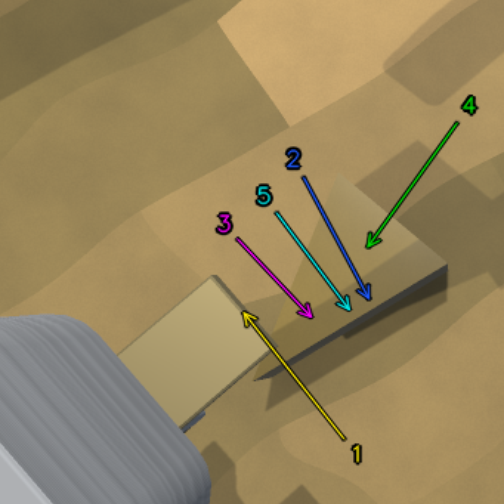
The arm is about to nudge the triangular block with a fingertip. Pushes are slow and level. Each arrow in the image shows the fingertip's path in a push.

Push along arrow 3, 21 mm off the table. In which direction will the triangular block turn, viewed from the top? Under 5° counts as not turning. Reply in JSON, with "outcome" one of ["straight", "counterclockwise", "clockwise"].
{"outcome": "counterclockwise"}
